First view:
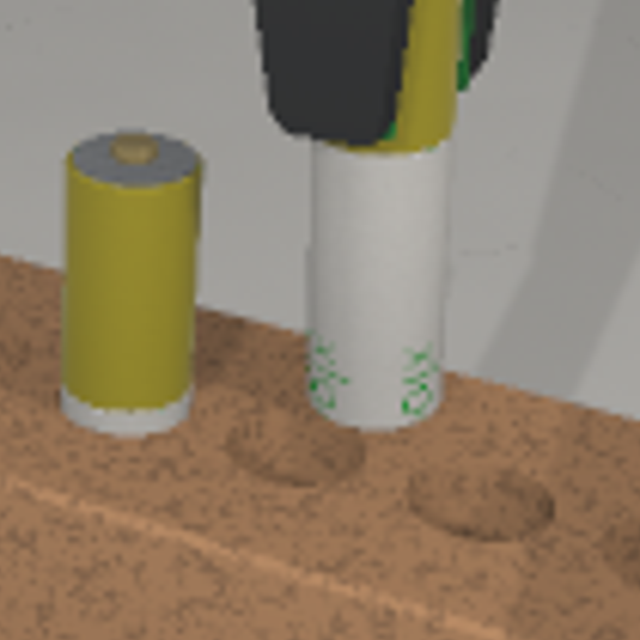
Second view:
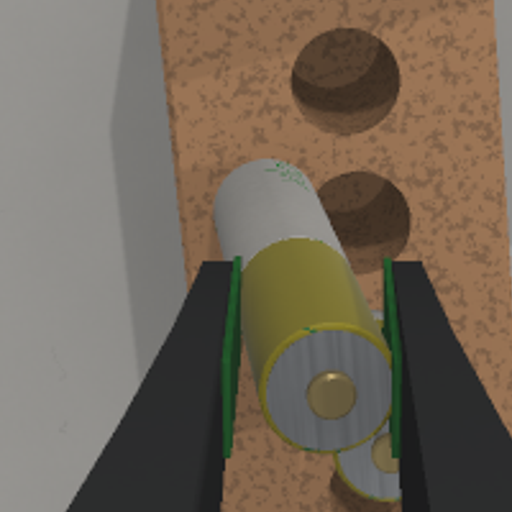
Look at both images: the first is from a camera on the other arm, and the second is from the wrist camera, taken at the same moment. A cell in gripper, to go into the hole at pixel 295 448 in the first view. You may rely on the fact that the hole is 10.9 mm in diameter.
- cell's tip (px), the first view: (374,396)
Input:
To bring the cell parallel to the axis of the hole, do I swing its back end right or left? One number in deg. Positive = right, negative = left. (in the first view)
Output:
3
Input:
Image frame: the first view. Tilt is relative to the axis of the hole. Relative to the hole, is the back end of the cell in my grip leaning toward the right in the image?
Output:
No
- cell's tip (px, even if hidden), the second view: (265,208)
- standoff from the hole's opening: 1 mm
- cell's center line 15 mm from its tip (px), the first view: (379,233)
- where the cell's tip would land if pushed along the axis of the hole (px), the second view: (265,206)
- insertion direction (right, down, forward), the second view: [-0.05, -0.20, 0.98]
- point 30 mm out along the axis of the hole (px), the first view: (325,90)
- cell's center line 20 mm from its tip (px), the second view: (289,277)
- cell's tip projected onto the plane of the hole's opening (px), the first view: (373,404)
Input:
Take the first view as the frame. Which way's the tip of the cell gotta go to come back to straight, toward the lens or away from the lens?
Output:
Toward
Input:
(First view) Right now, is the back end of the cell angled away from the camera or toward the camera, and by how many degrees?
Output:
Toward the camera, 4 degrees
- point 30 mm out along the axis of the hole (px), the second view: (387,329)
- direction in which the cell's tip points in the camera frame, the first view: [0.08, 0.84, 0.54]
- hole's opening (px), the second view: (357,223)
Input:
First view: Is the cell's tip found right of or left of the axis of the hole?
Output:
right
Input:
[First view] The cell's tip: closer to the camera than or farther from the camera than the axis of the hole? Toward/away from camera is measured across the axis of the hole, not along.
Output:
farther
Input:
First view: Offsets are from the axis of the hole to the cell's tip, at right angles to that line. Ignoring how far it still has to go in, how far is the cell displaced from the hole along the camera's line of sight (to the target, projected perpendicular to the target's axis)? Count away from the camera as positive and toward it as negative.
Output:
+8 mm
